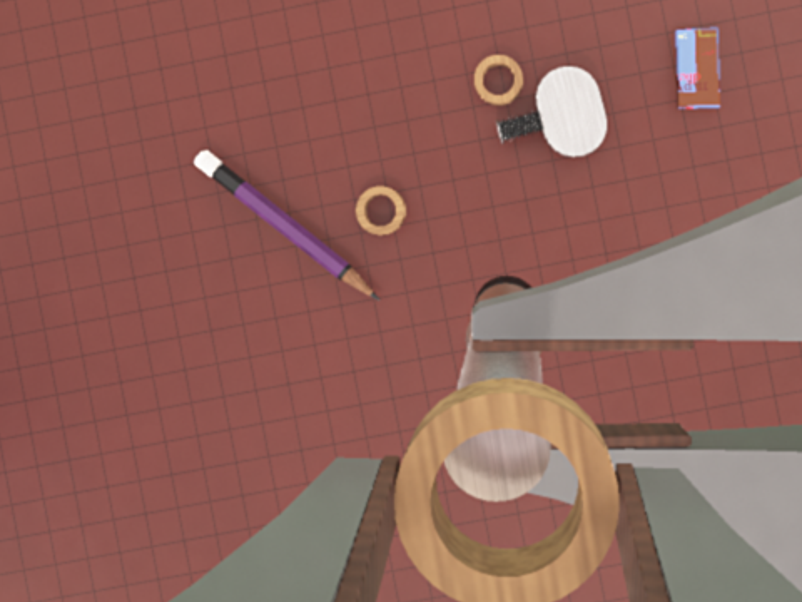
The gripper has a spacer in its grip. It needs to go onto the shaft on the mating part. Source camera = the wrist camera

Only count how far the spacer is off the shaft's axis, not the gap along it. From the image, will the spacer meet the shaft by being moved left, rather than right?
Yes

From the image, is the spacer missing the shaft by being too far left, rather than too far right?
No

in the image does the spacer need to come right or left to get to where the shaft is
left
